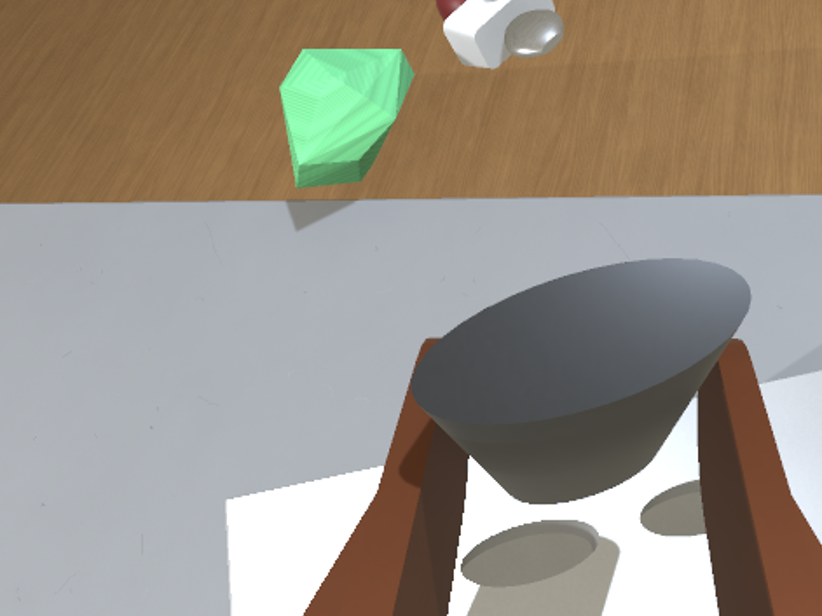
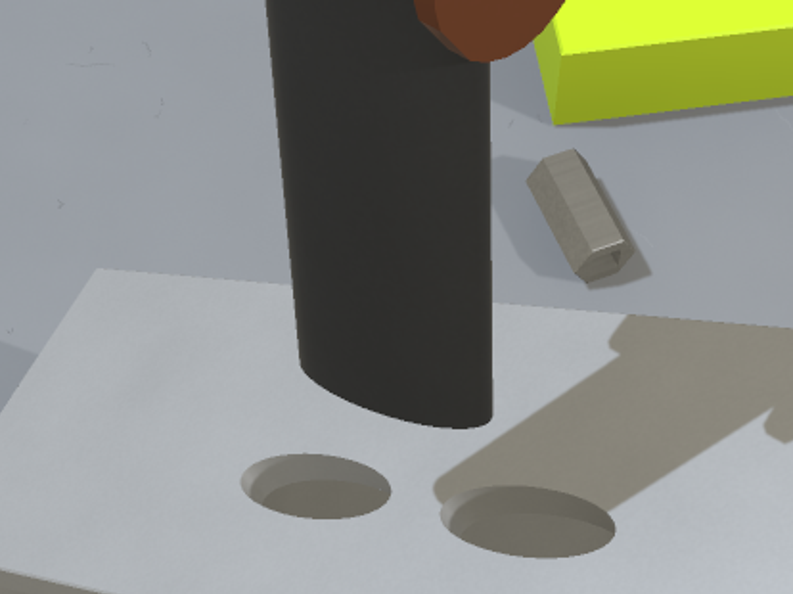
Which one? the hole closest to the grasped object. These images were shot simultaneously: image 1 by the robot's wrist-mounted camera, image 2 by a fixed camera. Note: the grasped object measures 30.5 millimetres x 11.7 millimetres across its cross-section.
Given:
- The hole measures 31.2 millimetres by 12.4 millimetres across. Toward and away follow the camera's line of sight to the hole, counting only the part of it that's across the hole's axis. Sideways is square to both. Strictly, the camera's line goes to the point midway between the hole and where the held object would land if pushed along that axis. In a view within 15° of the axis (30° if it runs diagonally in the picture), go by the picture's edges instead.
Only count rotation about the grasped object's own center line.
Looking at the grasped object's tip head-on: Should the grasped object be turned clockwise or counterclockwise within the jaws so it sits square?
counterclockwise
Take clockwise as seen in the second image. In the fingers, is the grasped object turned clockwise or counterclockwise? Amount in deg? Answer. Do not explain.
counterclockwise, 18 deg
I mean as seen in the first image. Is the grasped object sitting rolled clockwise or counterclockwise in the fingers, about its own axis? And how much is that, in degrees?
counterclockwise, 18 deg
